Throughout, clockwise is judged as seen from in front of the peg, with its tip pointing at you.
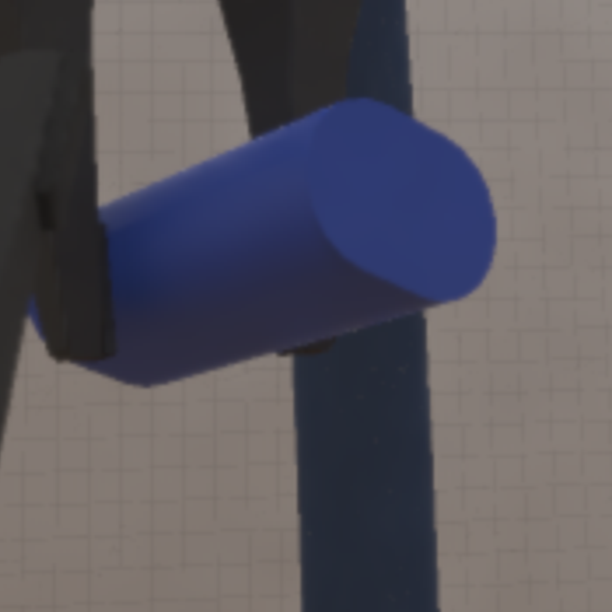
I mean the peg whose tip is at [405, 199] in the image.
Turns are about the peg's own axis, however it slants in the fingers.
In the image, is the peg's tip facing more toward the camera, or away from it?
Toward
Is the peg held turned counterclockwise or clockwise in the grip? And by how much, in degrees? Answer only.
Clockwise, 20°
